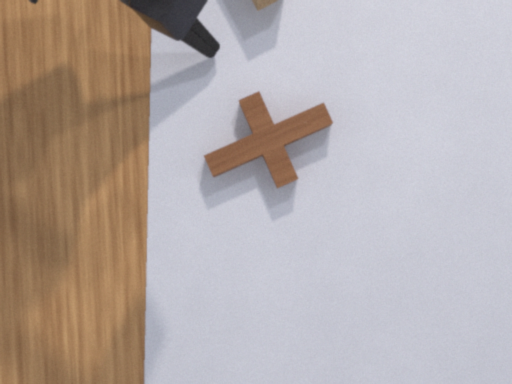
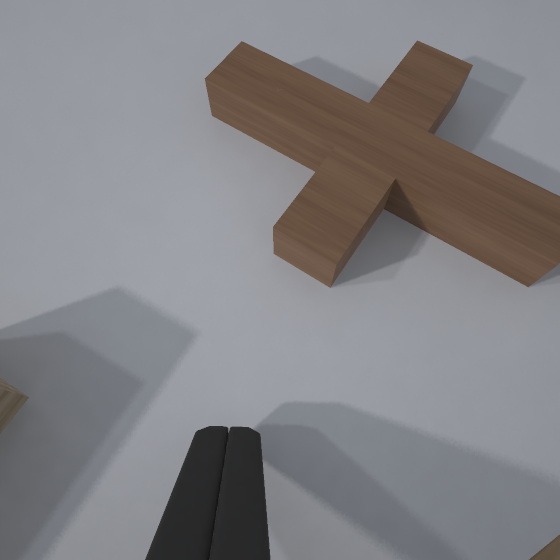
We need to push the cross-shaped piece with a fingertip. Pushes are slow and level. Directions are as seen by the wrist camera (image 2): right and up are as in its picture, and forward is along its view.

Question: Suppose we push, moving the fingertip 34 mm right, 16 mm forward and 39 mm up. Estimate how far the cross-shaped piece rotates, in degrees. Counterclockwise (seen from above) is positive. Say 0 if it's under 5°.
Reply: 0

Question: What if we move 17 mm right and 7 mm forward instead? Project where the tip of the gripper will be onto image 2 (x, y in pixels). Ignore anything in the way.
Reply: (314, 426)
